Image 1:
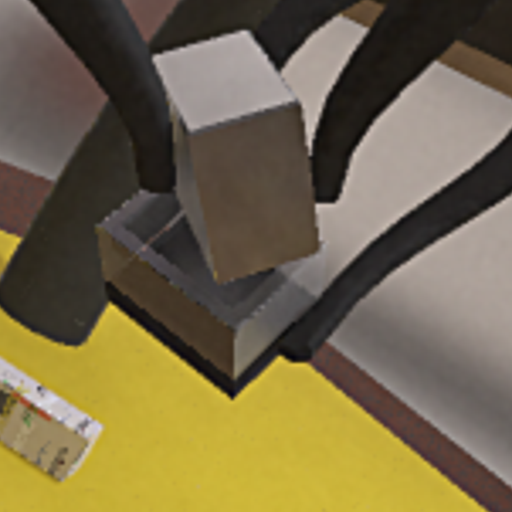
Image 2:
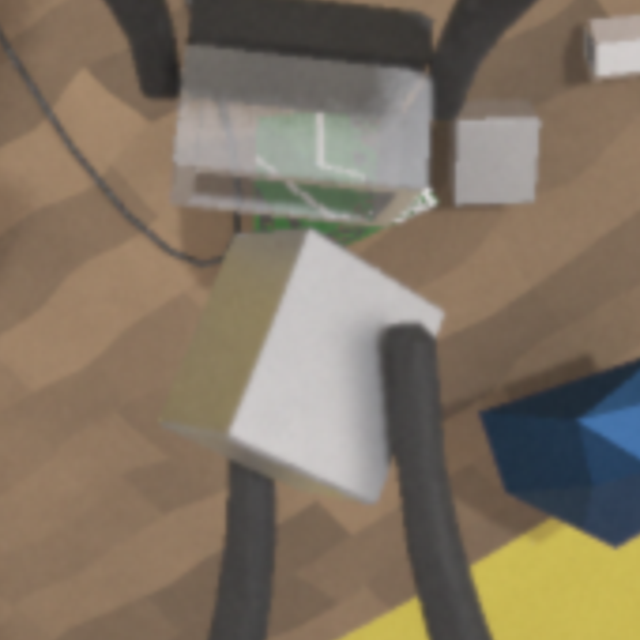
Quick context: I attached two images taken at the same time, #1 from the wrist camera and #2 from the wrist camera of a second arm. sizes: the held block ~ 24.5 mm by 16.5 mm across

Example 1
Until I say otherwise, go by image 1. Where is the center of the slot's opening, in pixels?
(211, 234)
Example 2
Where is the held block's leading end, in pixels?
(245, 225)
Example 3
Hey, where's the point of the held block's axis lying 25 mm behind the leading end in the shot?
(222, 92)
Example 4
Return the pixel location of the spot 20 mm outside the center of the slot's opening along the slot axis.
(210, 155)
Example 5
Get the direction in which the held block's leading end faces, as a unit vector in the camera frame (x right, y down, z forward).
[0.18, 0.81, 0.56]
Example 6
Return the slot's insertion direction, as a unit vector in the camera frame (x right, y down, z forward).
[0.04, 0.65, 0.76]
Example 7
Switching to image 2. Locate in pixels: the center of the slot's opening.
(289, 198)
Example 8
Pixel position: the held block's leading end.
(340, 270)
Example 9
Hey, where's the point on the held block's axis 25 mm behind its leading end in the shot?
(273, 447)
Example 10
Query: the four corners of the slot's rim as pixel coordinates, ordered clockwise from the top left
(195, 171), (398, 193), (372, 221), (190, 202)
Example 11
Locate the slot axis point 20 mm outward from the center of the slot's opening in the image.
(276, 348)
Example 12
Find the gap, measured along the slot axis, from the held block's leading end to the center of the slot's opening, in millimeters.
9.0 mm
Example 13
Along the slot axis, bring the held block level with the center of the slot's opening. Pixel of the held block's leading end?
(345, 204)
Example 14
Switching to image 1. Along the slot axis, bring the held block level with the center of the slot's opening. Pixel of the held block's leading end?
(244, 258)
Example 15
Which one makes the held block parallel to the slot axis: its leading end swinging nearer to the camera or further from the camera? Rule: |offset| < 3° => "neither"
further
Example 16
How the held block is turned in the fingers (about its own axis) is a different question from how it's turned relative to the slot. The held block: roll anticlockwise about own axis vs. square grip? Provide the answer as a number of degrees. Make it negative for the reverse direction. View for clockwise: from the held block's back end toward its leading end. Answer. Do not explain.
+19.4
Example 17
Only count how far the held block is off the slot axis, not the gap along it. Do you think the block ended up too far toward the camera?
Yes
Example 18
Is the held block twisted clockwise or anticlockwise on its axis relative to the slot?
clockwise
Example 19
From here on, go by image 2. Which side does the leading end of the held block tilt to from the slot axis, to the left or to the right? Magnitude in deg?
right, 15.4°
